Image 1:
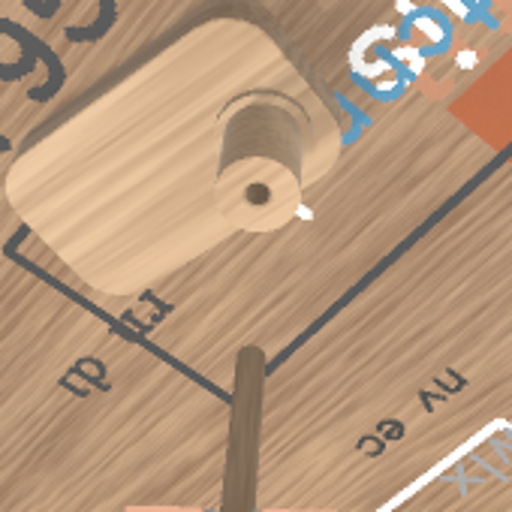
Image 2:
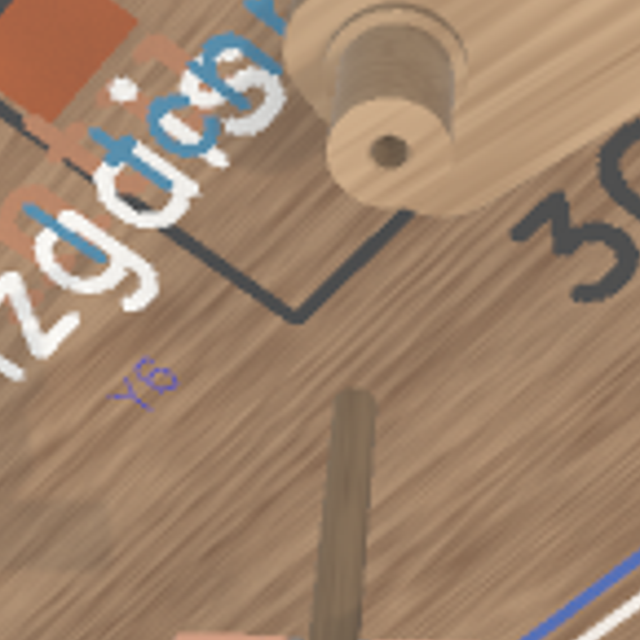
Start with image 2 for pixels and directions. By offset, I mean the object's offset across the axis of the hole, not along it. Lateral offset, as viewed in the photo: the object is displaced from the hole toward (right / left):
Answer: Left

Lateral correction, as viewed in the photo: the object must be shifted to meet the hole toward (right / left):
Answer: Right

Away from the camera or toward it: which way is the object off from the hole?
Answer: away

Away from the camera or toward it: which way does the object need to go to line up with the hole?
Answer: toward
